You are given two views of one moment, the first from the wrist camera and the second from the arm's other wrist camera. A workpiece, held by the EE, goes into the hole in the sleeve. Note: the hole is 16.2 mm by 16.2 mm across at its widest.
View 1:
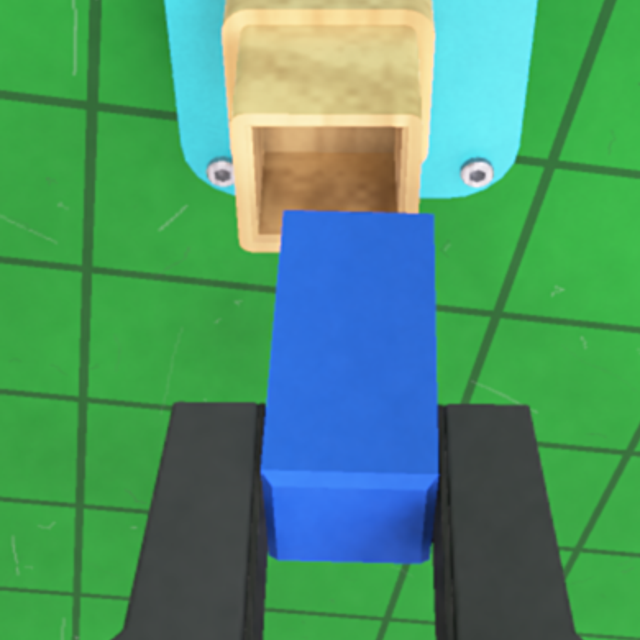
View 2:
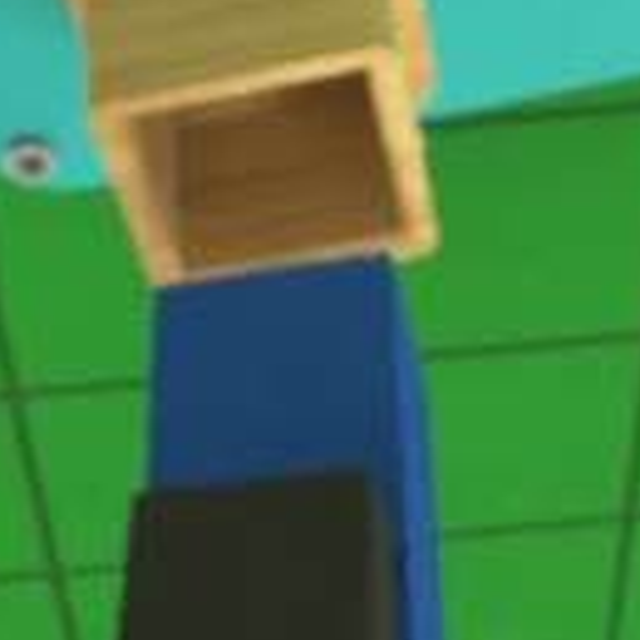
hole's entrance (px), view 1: (327, 186)
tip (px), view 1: (358, 254)
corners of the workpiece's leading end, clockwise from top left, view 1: (293, 210), (423, 213), (418, 295), (297, 292)
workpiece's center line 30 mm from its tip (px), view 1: (349, 506)
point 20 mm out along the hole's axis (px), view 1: (325, 320)
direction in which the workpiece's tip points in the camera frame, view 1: [0.02, -0.75, 0.66]
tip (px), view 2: (296, 334)
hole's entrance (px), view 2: (270, 183)
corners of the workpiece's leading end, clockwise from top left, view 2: (174, 282), (377, 252), (411, 383), (221, 409)
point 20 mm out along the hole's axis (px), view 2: (295, 416)
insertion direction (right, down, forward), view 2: [-0.09, -0.76, 0.64]
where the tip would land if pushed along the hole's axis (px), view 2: (283, 215)
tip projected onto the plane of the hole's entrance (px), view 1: (357, 185)

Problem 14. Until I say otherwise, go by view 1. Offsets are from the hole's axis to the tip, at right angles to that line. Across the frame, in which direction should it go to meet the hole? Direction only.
left

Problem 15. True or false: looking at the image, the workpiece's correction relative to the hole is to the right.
False

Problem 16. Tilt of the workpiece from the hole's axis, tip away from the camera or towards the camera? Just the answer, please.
towards

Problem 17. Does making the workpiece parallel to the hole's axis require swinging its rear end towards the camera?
yes

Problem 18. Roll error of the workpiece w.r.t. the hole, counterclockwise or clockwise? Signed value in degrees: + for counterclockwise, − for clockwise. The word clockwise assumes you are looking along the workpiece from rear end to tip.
0.0

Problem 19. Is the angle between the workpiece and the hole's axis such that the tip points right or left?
right

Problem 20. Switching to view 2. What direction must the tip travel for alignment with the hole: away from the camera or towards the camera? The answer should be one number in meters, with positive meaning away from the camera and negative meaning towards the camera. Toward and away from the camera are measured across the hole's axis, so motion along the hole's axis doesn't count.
-0.0033

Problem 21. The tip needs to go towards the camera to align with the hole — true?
yes

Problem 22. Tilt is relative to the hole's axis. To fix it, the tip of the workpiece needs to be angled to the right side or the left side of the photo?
It needs to be angled to the left side.

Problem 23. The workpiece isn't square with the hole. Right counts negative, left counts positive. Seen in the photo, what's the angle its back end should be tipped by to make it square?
-4.2°
